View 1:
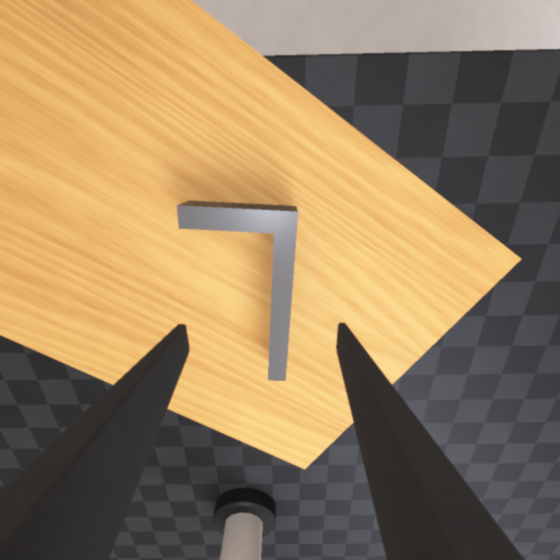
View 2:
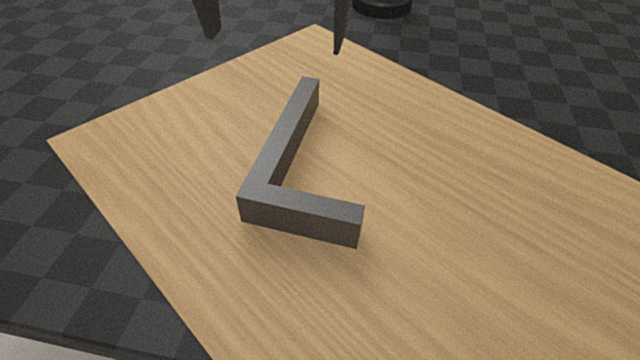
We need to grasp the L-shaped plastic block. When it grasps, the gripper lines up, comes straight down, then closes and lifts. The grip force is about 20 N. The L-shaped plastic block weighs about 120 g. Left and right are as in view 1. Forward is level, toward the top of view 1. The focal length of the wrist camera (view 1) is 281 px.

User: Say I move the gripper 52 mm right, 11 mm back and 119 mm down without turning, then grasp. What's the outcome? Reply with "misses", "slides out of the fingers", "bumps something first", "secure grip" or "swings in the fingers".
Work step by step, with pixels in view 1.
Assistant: Open fingertips: [285, 273] and [368, 272]
Their height above the table: 12 mm
Way in: a finger hits the L-shaped plastic block at [283, 288].
Answer: bumps something first
